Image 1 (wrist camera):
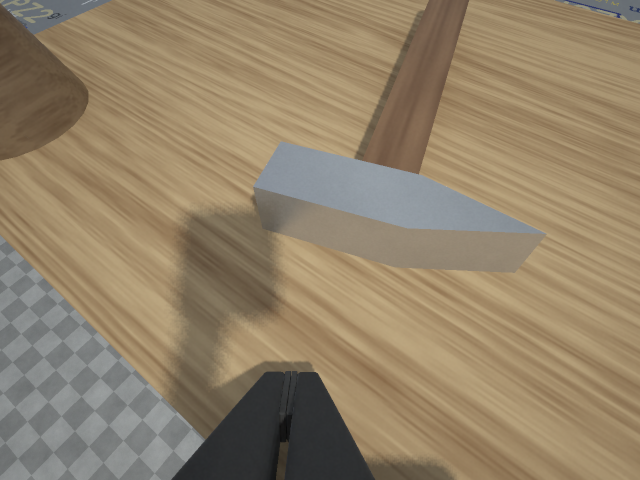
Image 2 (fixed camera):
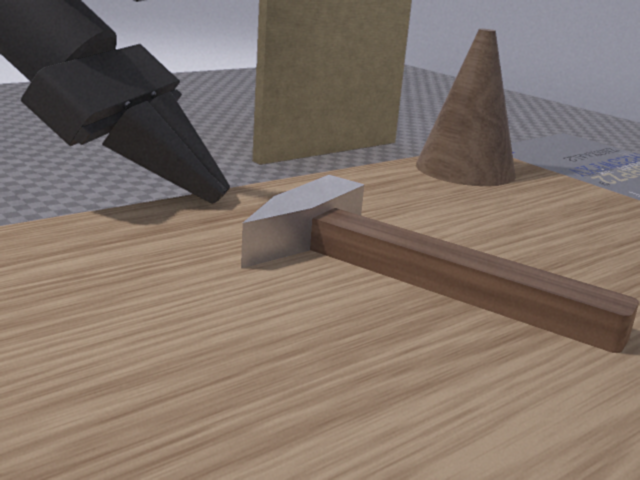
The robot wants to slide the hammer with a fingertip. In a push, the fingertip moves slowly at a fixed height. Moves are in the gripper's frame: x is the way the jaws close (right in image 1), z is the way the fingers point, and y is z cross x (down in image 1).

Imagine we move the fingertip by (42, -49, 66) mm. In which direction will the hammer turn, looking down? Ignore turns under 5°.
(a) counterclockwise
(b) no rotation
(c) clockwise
a
